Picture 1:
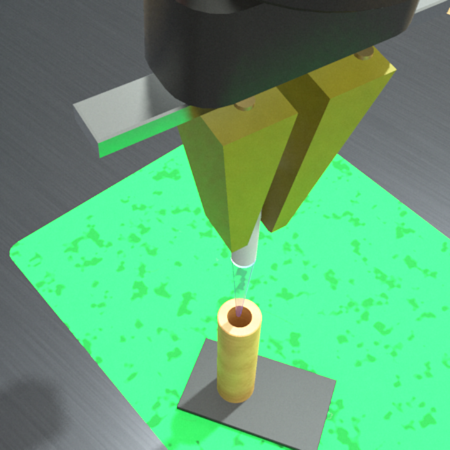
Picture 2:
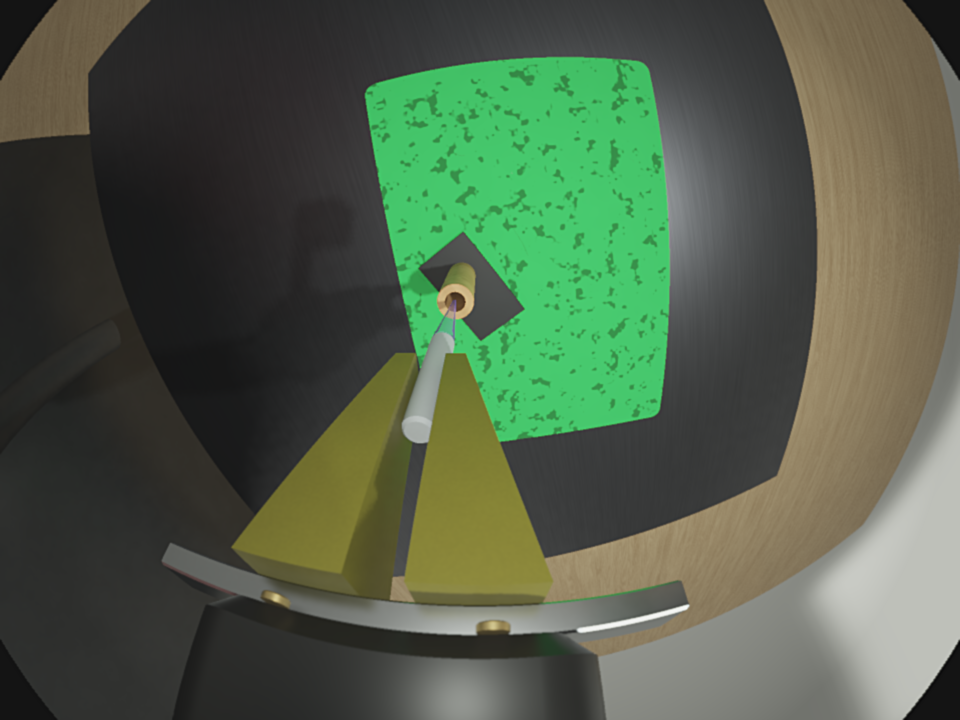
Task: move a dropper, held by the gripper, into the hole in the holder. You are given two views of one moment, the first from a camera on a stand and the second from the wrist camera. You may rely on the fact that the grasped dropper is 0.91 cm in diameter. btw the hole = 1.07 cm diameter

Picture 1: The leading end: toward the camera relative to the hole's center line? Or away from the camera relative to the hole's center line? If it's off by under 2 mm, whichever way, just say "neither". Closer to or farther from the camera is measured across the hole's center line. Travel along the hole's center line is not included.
neither
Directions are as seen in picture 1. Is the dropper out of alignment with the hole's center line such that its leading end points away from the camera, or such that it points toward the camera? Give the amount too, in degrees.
4° away
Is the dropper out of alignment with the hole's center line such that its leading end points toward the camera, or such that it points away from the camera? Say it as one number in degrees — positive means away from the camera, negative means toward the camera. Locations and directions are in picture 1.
+4
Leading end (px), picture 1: (238, 314)
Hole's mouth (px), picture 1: (239, 316)
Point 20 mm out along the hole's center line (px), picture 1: (241, 290)
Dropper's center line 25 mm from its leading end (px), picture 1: (240, 285)
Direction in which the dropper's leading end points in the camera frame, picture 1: [-0.02, 0.56, 0.83]
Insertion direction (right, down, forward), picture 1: [-0.01, 0.61, 0.79]
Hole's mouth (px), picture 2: (455, 301)
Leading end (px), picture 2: (454, 301)
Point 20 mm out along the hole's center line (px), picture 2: (452, 314)
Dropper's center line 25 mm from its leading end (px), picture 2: (448, 320)
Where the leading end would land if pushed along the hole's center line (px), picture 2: (454, 301)
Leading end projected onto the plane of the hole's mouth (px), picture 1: (238, 316)
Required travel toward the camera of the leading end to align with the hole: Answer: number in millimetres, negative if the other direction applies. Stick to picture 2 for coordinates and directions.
0
